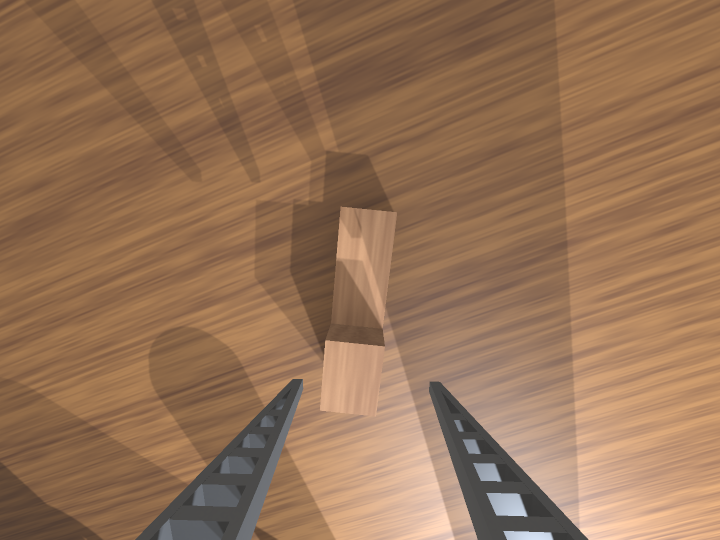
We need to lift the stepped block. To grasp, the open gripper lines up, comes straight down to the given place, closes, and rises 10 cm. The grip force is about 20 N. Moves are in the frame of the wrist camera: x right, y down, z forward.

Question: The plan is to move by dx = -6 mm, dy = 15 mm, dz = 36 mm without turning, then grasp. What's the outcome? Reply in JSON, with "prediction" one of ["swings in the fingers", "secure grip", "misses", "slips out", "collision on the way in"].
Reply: {"prediction": "secure grip"}
